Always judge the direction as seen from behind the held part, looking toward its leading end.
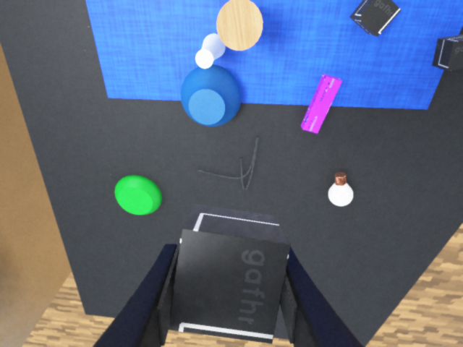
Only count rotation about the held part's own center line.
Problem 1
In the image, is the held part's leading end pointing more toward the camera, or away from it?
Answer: Away
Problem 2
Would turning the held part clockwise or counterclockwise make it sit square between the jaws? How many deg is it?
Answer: Counterclockwise, 9 deg
